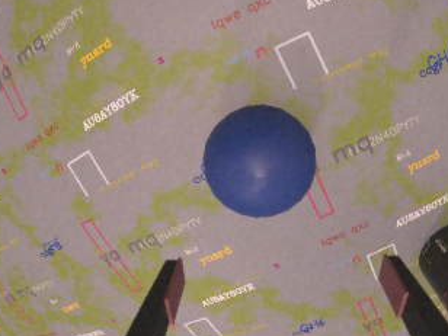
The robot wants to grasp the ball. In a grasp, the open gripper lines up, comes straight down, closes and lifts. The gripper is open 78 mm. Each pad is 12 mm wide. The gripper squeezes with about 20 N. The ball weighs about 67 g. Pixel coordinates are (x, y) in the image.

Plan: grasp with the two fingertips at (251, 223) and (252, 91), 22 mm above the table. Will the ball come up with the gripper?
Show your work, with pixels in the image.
Way in: clear.
The fingers overlap it by 37 mm from their tips.
Width at the pads: 59 mm
Once gripped, the pads press on it head-on.
Weight: about 67 g
Center of mass: (259, 161), 4 mm horizontally from the middle of where it's gripped
The pads can hold that.
Answer: Yes.
